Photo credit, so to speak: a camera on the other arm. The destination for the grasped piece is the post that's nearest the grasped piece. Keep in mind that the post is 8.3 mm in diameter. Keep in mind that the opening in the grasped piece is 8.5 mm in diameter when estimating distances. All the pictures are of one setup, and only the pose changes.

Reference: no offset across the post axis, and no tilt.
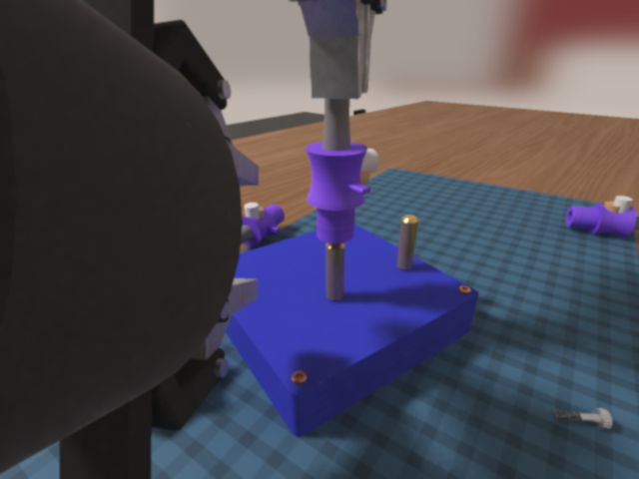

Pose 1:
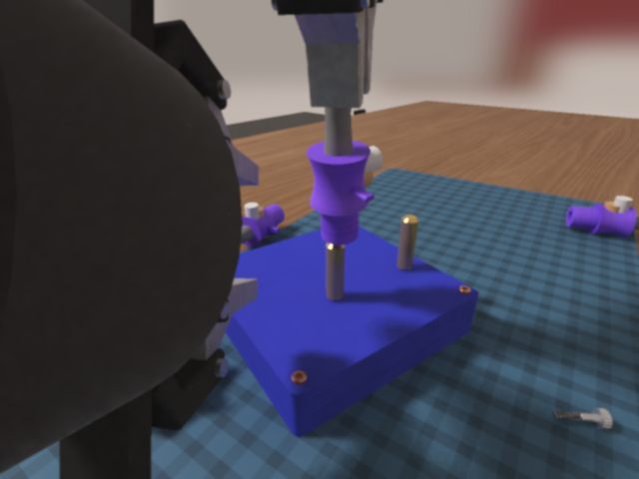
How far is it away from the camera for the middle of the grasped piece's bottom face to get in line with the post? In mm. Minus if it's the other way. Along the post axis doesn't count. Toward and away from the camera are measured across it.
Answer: 0.1
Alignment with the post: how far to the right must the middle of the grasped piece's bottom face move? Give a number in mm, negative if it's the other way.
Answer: -1.8
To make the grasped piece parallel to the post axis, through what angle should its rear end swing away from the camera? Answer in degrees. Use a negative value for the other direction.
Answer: 7.8
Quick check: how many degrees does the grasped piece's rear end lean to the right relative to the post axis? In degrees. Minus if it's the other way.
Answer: -1.6
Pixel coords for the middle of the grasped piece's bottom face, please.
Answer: [339, 234]
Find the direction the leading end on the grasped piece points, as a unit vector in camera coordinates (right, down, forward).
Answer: [0.04, 0.80, 0.59]

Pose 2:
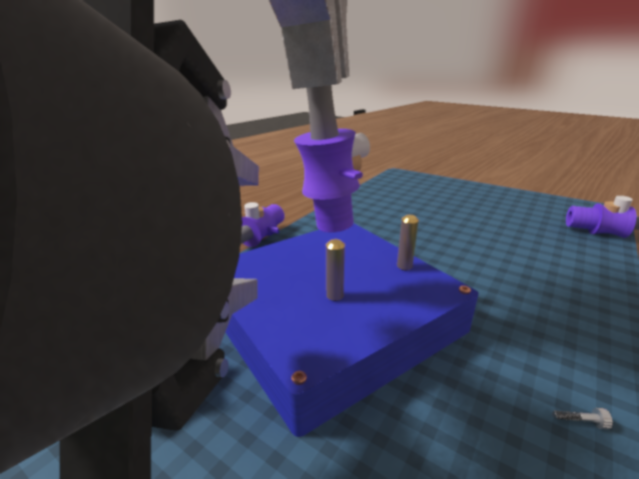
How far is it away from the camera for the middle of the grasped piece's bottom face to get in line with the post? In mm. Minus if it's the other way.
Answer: -2.6
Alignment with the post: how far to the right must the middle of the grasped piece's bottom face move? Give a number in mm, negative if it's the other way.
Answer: 0.2
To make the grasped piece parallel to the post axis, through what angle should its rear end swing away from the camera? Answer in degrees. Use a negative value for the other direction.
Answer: 1.4
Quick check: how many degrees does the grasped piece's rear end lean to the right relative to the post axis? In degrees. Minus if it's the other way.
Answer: -6.6
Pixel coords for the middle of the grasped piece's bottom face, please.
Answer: [335, 224]
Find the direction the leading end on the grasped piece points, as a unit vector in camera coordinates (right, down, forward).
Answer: [0.12, 0.86, 0.49]

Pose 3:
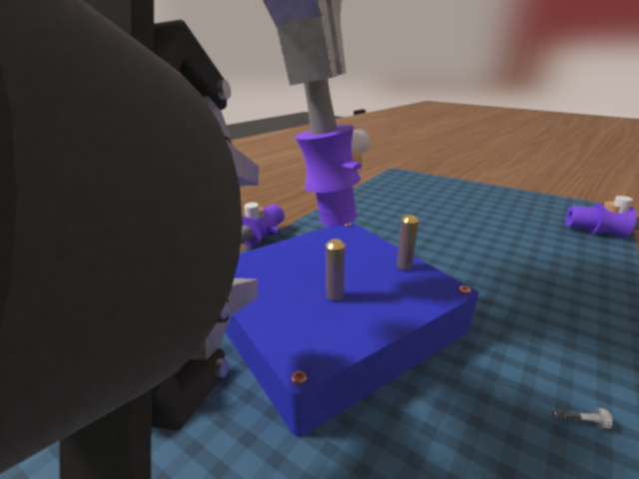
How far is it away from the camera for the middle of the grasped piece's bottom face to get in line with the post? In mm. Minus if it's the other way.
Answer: -5.7
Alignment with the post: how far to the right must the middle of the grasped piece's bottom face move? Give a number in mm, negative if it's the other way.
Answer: -1.3
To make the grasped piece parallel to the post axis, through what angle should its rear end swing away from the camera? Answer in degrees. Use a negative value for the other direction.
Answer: -1.9
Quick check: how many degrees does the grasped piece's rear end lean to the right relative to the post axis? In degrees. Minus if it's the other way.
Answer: -9.6
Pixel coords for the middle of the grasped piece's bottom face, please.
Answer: [339, 219]
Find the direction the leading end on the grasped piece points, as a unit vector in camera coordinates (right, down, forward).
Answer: [0.17, 0.88, 0.44]

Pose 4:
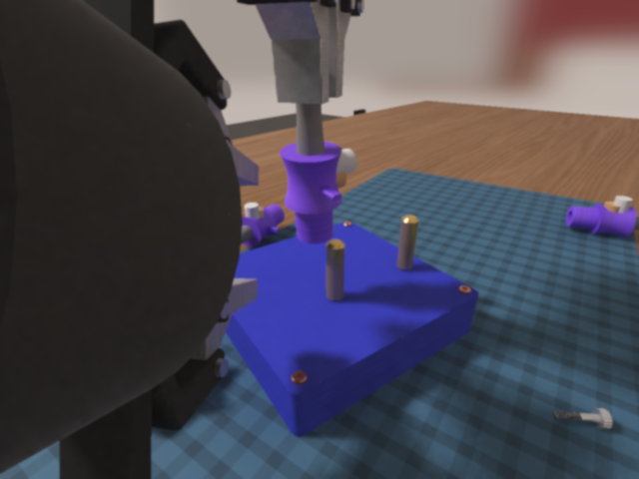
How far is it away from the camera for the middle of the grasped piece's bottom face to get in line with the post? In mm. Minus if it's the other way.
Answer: -2.4
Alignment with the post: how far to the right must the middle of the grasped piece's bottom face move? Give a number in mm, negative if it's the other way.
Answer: 8.8
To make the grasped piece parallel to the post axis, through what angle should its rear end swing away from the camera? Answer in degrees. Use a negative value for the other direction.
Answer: 5.5
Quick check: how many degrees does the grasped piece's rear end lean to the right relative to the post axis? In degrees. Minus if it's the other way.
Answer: -1.3
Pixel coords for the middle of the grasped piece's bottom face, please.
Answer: [315, 234]
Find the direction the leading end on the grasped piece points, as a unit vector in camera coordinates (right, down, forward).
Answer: [0.03, 0.83, 0.56]

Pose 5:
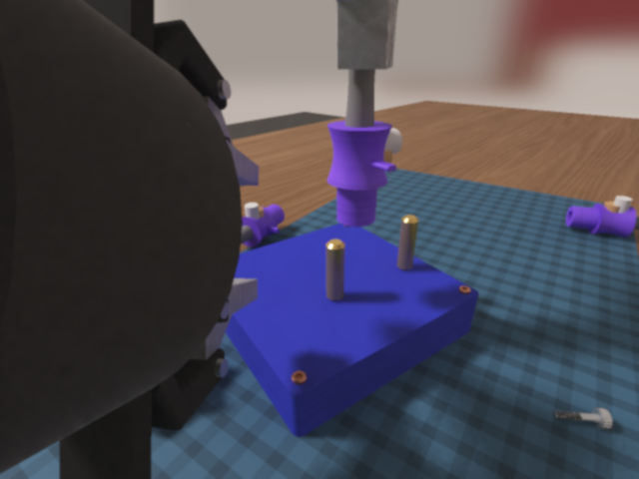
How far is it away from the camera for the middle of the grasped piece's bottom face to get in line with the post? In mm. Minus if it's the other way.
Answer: 1.4
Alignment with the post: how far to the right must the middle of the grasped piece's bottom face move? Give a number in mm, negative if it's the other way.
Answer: -8.3
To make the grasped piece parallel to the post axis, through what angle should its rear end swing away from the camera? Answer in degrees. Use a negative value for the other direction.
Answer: -1.2
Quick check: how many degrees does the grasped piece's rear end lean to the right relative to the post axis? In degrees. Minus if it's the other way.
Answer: 0.1
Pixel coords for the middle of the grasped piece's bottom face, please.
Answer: [355, 219]
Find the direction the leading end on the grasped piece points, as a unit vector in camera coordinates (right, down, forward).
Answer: [0.01, 0.89, 0.46]

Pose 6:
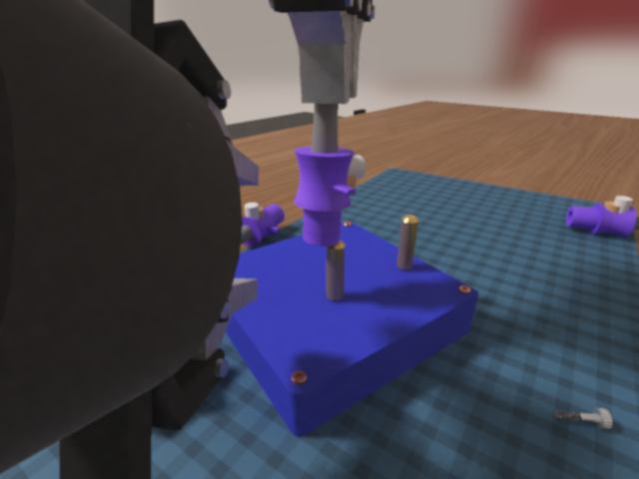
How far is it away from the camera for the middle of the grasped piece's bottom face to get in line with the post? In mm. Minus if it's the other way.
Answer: -0.2
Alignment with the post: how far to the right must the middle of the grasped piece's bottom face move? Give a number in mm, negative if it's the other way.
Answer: 6.1
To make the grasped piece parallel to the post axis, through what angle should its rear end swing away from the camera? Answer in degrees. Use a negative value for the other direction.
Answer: -4.8
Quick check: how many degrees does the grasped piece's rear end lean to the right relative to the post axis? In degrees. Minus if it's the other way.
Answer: 2.3
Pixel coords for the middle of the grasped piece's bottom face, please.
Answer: [321, 239]
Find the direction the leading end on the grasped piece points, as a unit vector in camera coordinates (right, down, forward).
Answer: [-0.03, 0.91, 0.40]

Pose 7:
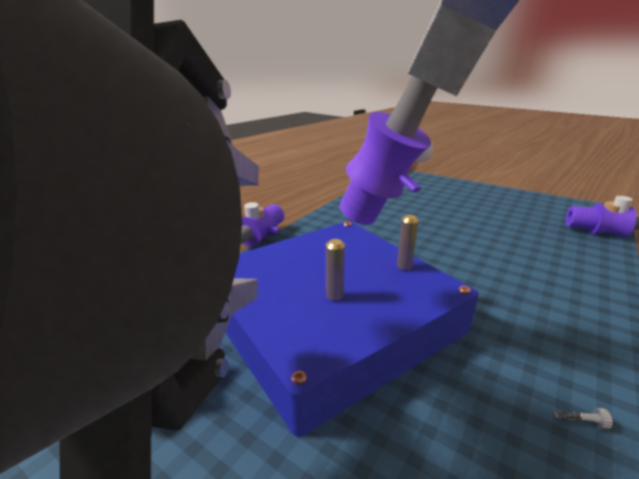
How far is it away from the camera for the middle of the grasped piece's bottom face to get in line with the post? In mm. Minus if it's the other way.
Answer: 1.7
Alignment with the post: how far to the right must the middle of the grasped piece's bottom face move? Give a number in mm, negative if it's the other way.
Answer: -8.9
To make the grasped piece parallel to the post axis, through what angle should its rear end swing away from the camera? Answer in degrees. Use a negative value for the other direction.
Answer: 11.6
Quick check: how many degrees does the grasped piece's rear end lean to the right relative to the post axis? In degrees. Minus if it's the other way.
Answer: 20.6
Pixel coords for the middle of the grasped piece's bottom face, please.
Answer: [357, 212]
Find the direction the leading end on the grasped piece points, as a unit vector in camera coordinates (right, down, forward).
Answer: [-0.33, 0.71, 0.63]
